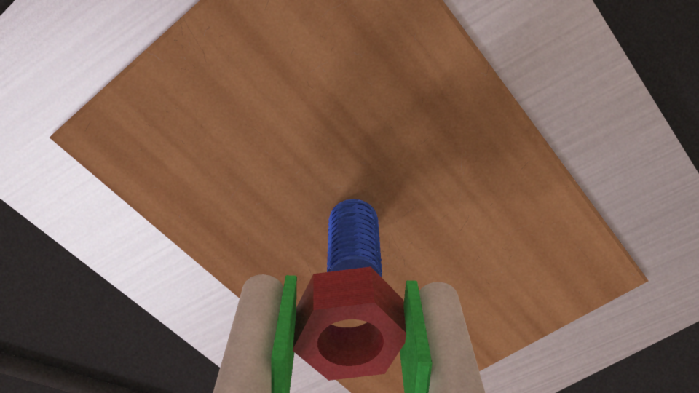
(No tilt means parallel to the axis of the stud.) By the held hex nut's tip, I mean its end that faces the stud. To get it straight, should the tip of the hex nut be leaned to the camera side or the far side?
Lean it 2° to the far side.
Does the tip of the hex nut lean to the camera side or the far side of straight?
It leans to the camera side, by 2°.
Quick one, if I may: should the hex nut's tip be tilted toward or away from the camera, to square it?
Away
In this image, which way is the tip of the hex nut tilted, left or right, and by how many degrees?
Left, 2 degrees
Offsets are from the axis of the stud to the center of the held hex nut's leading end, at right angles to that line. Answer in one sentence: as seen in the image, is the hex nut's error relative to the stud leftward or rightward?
Its error is leftward.
